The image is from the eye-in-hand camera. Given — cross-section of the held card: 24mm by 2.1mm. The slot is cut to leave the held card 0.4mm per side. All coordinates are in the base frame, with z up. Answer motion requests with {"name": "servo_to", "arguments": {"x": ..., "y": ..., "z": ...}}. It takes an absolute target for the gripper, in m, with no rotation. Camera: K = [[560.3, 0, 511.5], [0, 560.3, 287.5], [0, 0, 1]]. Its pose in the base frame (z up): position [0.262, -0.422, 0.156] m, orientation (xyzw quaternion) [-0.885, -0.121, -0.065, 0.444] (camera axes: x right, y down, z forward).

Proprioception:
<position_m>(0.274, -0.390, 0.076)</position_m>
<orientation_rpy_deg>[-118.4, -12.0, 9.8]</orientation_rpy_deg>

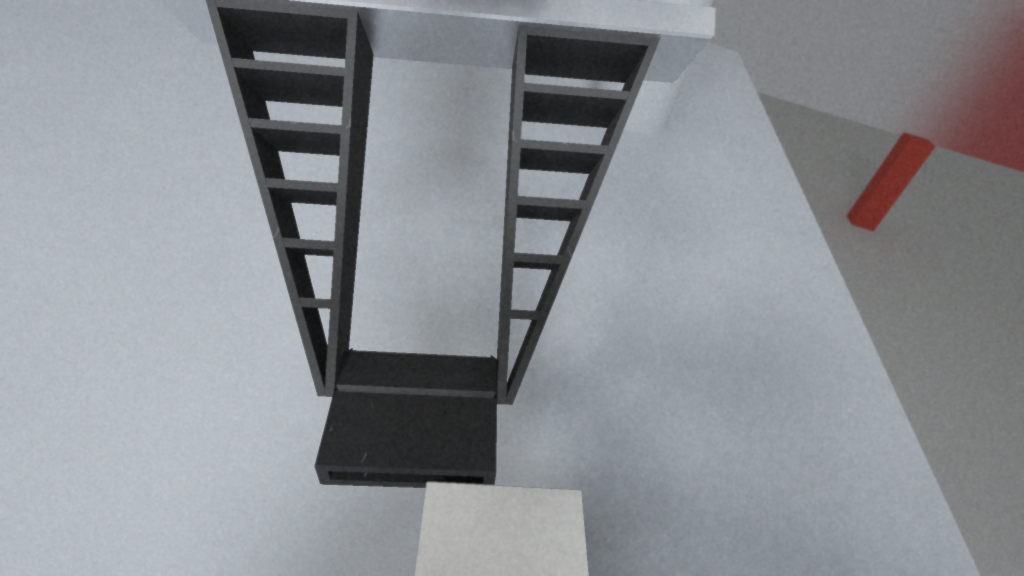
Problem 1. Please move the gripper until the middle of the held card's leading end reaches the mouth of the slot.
{"name": "servo_to", "arguments": {"x": 0.259, "y": -0.390, "z": 0.071}}

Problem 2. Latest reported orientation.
[-118.4, -12.0, 9.8]

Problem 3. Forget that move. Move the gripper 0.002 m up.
{"name": "servo_to", "arguments": {"x": 0.274, "y": -0.390, "z": 0.078}}
